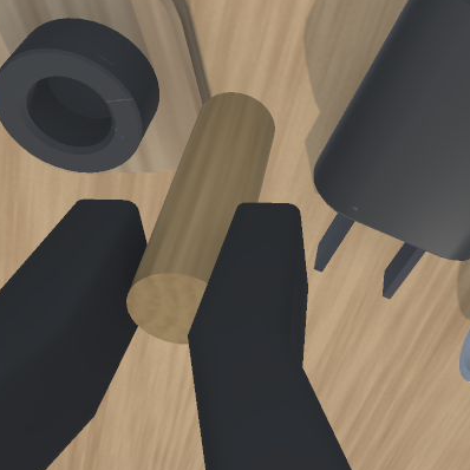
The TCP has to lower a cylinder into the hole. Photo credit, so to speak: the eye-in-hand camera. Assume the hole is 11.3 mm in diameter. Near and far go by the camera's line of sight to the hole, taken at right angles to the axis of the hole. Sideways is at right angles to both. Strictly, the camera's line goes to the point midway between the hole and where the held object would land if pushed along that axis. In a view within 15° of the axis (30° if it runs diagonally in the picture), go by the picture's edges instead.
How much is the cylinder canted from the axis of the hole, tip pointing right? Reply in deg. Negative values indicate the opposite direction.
-1
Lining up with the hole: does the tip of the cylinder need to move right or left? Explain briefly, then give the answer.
Tip at [236, 125], hole at [67, 115]
Gap along the axis ≈ 0.3 mm
Pushed straight in, it lands at [237, 124]
Its miss has a component of 154.8 px right
Scale that way ≈ 7.84 px/mm
Offset = 154.8 / 7.84 = 19.7 mm
Final answer: Left
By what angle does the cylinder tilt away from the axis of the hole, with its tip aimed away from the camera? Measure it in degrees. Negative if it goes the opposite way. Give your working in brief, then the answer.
If it were straight, the cylinder would be seen about 36° from end-on
It's seen about 34° from end-on
Its tail end leans 36 - 34 = 2° toward the camera, so its tip points away from the camera
Final answer: 2
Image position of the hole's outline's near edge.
[80, 85]
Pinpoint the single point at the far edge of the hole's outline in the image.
[54, 144]
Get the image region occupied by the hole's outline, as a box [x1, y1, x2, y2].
[24, 79, 109, 150]
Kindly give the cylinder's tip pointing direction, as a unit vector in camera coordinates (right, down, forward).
[-0.01, -0.64, 0.77]
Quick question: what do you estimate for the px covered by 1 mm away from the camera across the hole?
5.7
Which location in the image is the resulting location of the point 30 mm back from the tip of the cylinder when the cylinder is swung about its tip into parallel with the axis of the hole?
[180, 279]
